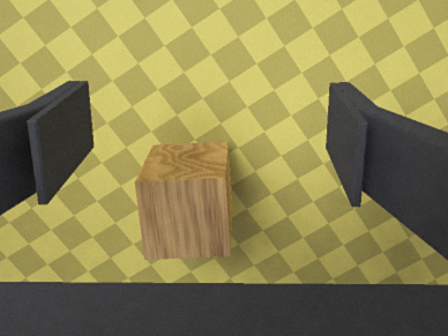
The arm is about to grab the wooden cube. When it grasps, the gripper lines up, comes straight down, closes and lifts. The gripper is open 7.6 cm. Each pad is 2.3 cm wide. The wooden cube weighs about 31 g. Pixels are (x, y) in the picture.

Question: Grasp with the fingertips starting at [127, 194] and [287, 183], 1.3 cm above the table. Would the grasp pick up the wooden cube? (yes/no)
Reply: yes
